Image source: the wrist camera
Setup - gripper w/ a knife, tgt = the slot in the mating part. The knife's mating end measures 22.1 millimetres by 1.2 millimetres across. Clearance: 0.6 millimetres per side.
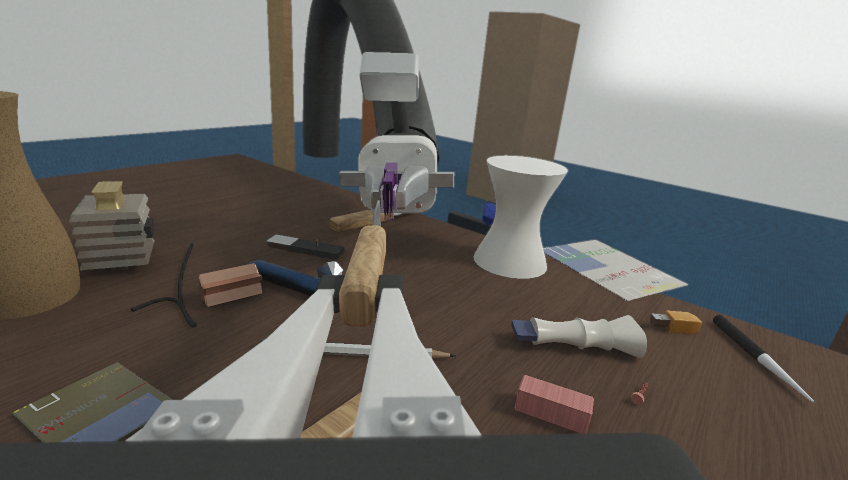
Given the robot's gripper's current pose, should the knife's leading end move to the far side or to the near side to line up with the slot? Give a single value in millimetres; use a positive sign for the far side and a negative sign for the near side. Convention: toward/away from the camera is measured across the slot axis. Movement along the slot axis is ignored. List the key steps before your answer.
Tip at [380, 213], slot at [388, 201]
Gap along the axis ≈ 3.0 mm
Pushed straight in, it lands at [380, 212]
Its miss has a component of 12.7 px to the far side
Scale that way ≈ 1.46 px/mm
Offset = 12.7 / 1.46 = 8.7 mm
So: -8.7
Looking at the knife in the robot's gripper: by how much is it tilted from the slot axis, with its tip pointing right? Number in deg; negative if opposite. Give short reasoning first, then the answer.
Tip at [380, 213]
50 mm back along its center line: [373, 239]
If it were straight, that would be at [373, 239]
The difference has a component of 0.0 px right
At about 1.82 px/mm, that's 0.0 / 1.82 = 0.0 mm
Its rear end leans asin(0.0 / 50) = 0° that way
So: 0
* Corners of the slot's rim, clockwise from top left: [385, 183], [389, 183], [390, 218], [386, 218]
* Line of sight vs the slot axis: 15 degrees
